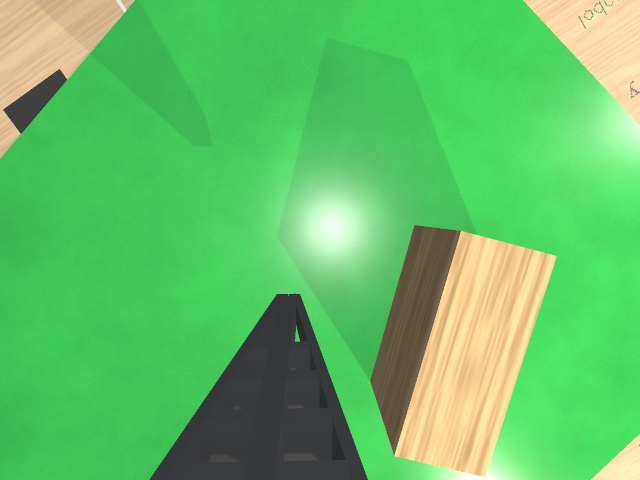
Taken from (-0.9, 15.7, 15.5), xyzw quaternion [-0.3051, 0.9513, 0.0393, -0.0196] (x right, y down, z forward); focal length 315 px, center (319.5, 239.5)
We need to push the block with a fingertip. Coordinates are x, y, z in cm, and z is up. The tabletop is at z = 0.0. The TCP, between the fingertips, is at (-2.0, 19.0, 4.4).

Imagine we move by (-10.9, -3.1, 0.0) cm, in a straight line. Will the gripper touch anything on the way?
Yes.
